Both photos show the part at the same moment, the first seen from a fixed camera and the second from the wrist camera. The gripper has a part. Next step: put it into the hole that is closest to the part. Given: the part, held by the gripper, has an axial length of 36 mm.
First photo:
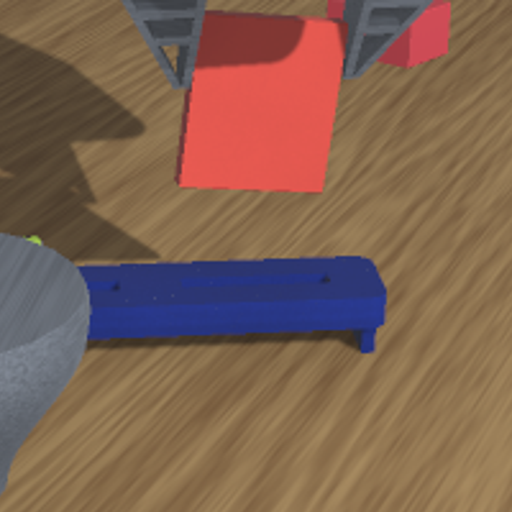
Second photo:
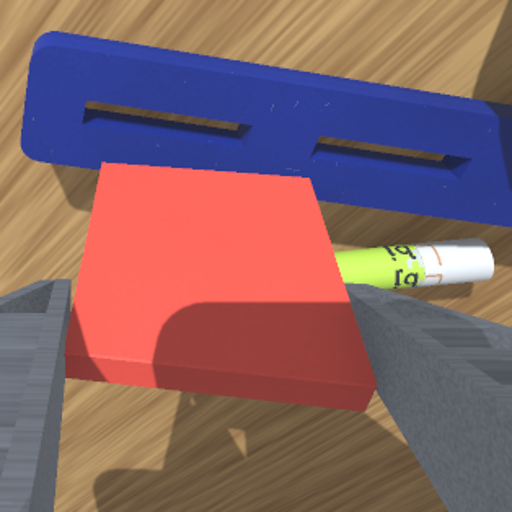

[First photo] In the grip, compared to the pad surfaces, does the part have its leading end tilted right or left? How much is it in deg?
left, 6.3 degrees
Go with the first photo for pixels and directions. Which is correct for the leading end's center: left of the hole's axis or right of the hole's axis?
left
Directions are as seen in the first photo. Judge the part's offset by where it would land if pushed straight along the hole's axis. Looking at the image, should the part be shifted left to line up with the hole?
No
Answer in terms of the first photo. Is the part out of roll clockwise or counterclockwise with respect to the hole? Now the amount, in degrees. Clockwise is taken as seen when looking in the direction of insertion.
counterclockwise, 9.5 degrees
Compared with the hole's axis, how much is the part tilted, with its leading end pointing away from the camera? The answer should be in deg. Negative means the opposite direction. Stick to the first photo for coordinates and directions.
-2.7
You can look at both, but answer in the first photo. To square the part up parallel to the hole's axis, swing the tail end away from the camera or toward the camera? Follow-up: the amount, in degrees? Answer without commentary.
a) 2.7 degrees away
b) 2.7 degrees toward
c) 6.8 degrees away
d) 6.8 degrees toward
b
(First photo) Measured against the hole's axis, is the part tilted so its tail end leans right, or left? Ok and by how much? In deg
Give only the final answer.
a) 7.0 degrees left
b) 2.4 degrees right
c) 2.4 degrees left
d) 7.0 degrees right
d
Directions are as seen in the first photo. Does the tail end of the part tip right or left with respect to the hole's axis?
right
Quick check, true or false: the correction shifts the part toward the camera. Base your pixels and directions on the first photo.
False
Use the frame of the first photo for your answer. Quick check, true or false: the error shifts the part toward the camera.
True
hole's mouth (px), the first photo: (255, 280)
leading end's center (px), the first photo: (248, 187)
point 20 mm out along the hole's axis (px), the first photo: (257, 191)
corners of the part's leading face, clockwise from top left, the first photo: (174, 181), (315, 187), (322, 193), (179, 187)
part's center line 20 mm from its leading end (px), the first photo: (261, 92)
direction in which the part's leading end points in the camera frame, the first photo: [-0.11, 0.87, 0.48]
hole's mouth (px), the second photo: (167, 125)
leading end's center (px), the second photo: (202, 180)
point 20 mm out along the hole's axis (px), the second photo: (181, 187)
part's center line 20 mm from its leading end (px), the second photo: (207, 273)
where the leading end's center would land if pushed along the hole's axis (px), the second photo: (183, 112)
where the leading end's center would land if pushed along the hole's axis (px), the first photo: (246, 286)
